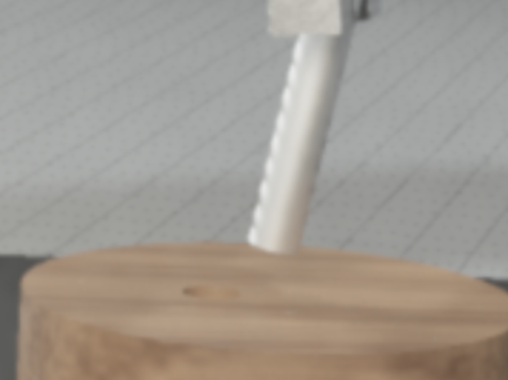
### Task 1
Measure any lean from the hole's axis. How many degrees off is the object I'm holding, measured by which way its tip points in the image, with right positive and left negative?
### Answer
-10°

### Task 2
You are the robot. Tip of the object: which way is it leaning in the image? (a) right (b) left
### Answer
b

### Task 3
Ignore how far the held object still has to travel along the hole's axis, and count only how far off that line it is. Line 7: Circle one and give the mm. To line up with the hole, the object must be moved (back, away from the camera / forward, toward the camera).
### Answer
Forward, toward the camera, 3.7 mm

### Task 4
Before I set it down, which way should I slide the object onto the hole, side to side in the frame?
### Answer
Left
